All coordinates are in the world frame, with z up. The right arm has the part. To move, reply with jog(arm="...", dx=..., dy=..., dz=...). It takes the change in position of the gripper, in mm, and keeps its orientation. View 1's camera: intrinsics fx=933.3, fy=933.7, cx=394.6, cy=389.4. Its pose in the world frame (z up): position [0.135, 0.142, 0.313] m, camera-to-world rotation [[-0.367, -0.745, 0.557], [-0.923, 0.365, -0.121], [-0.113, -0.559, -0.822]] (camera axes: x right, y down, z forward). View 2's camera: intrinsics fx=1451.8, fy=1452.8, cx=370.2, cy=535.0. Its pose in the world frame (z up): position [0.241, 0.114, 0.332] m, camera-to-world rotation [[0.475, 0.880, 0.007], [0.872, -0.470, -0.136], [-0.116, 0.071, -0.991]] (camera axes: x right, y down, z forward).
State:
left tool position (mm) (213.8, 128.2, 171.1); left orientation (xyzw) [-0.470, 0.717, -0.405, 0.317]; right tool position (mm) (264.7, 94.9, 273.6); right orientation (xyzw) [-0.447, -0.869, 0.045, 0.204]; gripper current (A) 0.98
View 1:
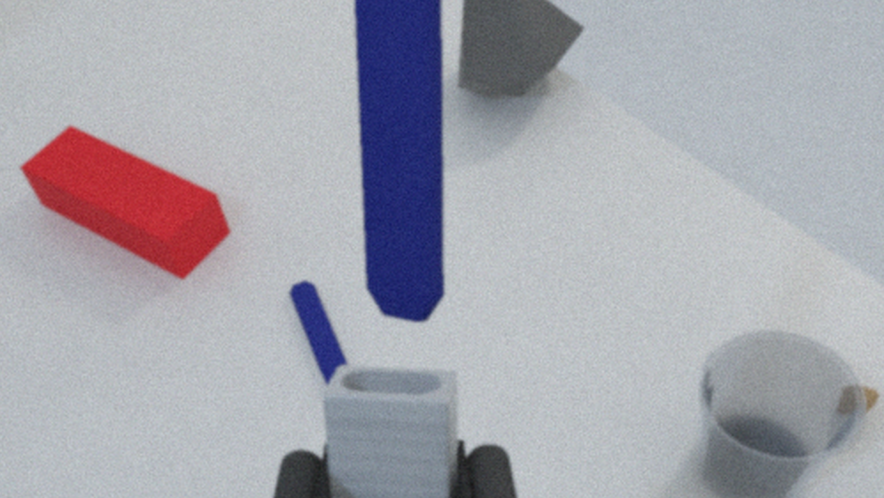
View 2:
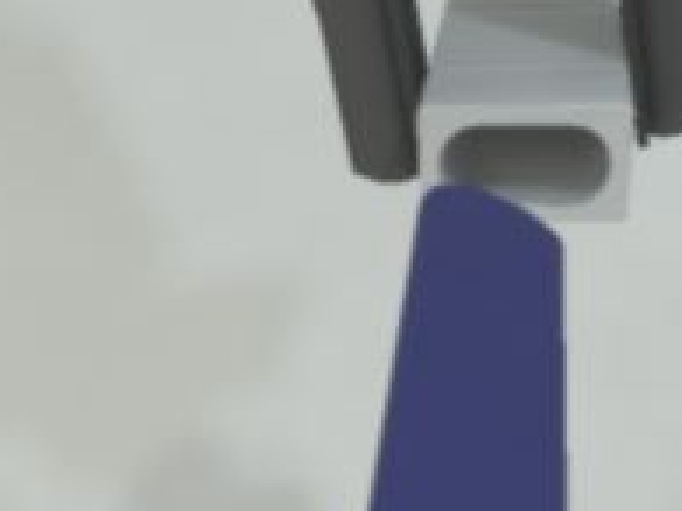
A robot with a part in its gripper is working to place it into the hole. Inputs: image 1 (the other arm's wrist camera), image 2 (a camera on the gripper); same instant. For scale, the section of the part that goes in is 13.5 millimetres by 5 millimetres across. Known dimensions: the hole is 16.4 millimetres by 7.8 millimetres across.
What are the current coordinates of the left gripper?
(213.8, 128.2, 171.1)
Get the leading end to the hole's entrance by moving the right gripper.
jog(arm="right", dx=-3.7, dy=5.0, dz=-9.7)
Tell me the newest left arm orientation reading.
[-0.470, 0.717, -0.405, 0.317]
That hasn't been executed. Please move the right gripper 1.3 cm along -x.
jog(arm="right", dx=-13.0, dy=0.0, dz=0.0)
